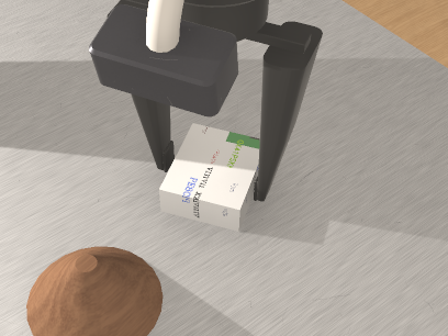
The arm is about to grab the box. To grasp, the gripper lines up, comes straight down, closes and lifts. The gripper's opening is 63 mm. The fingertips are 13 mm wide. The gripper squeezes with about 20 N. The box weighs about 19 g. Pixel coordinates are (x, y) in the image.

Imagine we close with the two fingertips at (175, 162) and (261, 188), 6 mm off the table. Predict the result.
It's held firmly, and lifts cleanly.
